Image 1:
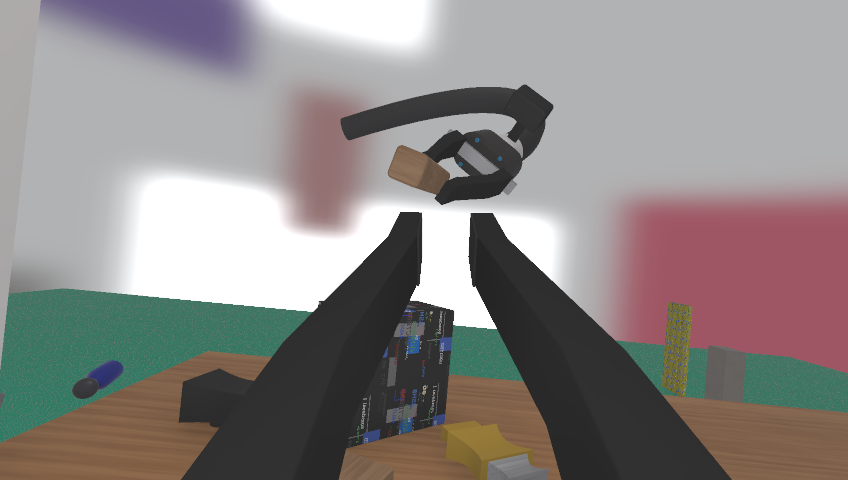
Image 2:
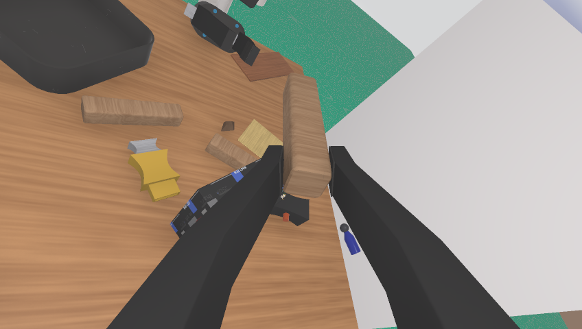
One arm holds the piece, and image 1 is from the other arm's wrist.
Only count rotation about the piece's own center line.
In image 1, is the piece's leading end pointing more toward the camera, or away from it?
Toward
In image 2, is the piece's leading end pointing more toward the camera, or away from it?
Away
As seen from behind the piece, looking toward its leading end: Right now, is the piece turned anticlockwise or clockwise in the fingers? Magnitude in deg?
18 deg clockwise
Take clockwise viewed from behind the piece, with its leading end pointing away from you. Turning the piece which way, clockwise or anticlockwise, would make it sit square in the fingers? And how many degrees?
18 deg anticlockwise
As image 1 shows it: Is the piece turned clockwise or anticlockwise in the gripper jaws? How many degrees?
18 deg anticlockwise
